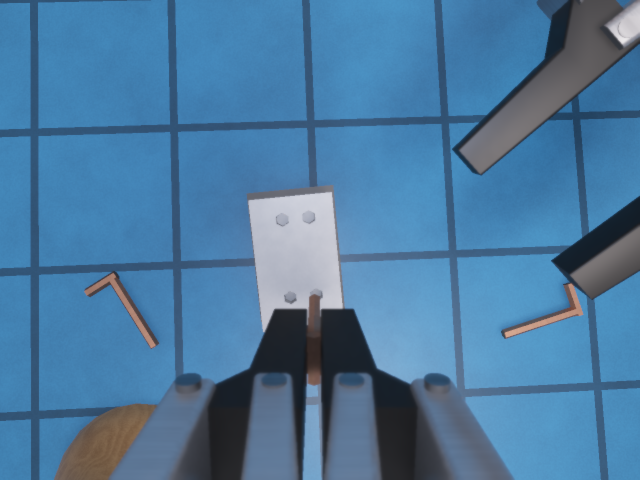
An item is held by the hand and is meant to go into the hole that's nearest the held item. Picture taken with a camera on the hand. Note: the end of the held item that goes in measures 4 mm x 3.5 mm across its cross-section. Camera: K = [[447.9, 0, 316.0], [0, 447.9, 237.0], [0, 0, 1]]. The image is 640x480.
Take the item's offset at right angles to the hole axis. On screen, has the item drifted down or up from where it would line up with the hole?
Up
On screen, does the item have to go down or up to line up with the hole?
Down
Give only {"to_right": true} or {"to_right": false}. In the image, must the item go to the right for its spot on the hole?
{"to_right": true}
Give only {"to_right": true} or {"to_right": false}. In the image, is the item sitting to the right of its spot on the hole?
{"to_right": false}
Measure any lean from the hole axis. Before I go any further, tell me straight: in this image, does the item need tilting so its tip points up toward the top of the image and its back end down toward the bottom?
No
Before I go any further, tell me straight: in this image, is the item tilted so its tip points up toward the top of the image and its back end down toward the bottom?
Yes
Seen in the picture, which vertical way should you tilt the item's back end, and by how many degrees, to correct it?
Up, 7°
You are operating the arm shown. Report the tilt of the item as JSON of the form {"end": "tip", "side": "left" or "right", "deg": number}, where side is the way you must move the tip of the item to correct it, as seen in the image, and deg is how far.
{"end": "tip", "side": "left", "deg": 3}
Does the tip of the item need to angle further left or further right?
Further left
